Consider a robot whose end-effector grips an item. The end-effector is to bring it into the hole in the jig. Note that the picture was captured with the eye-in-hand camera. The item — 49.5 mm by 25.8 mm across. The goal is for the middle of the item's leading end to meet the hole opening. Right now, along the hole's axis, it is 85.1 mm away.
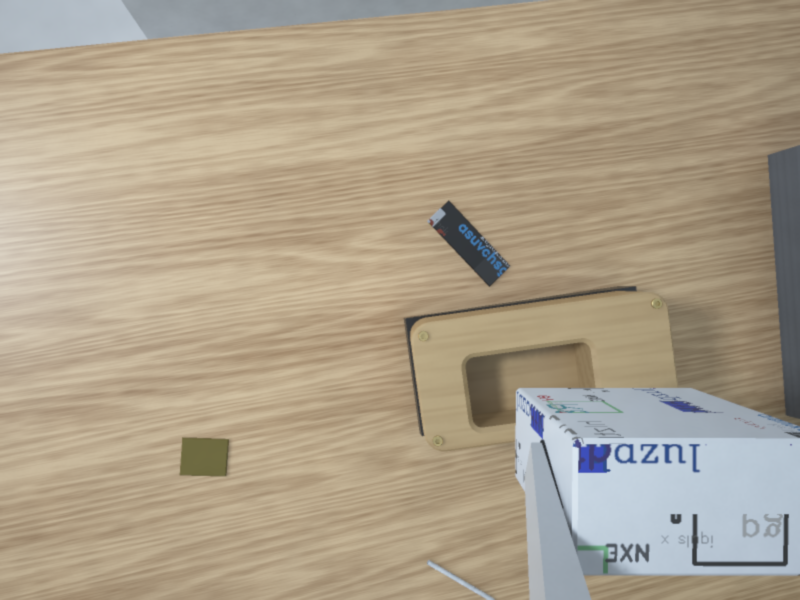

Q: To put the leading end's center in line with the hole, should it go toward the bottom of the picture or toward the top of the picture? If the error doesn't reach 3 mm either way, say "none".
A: none
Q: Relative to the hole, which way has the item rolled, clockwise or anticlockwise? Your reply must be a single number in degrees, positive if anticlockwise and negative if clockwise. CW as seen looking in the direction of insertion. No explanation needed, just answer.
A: -7.9
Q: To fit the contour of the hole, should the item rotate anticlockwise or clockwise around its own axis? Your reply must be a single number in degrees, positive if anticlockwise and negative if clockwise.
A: 7.9
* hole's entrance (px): [532, 385]
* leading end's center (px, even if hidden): [604, 433]
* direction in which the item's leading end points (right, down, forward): [0.00, -0.03, 1.00]
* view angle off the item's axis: 24.3°
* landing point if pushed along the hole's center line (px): [532, 380]
